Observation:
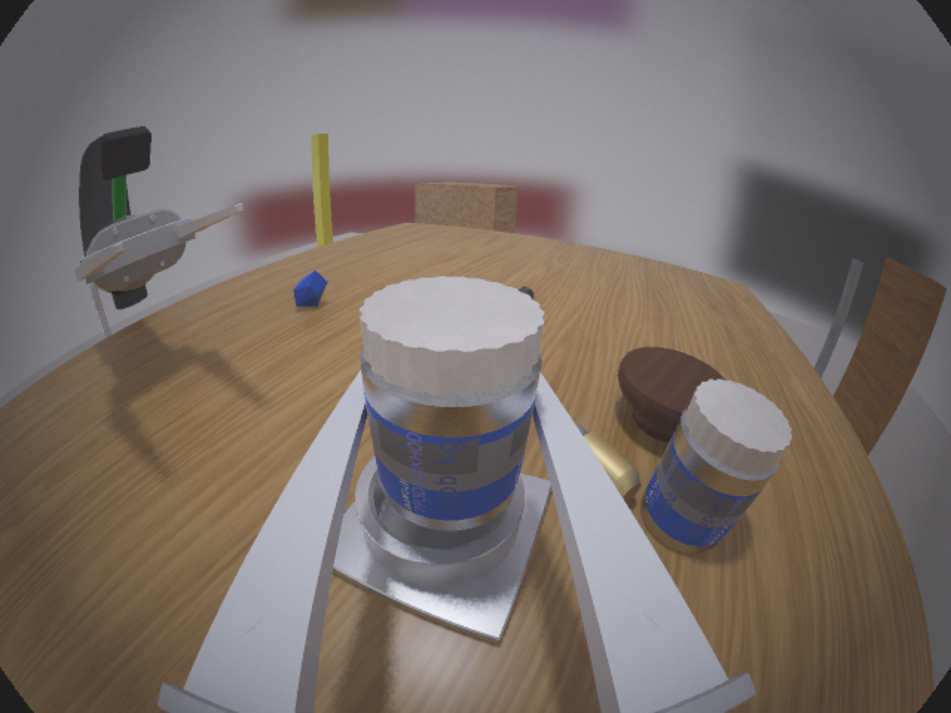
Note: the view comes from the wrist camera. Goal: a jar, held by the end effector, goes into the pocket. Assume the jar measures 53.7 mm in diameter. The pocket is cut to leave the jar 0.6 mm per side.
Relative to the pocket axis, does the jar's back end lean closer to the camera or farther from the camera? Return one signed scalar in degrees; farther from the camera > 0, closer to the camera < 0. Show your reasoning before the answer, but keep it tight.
Lower end at (449, 475)
50 mm back along its center line: (450, 369)
If it were straight, that would be at (447, 368)
The difference has a component of 1.2 px closer to the camera
At about 1.75 px/mm, that's 1.2 / 1.75 = 0.7 mm
Its back end leans asin(0.7 / 50) = 1° that way, so its lower end points farther from the camera
Answer: -1
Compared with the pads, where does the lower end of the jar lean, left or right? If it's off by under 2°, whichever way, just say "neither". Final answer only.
neither
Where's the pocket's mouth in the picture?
(439, 488)
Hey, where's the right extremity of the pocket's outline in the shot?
(505, 485)
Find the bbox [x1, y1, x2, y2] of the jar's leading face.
[386, 432, 511, 528]
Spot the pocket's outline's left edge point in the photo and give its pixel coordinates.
(373, 488)
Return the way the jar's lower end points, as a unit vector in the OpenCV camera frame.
[-0.06, 0.86, 0.51]
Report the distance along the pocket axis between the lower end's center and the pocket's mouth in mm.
8.8 mm
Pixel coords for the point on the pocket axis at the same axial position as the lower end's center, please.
(438, 475)
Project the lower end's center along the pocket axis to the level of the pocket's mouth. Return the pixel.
(449, 489)
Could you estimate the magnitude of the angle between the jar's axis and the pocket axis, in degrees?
1
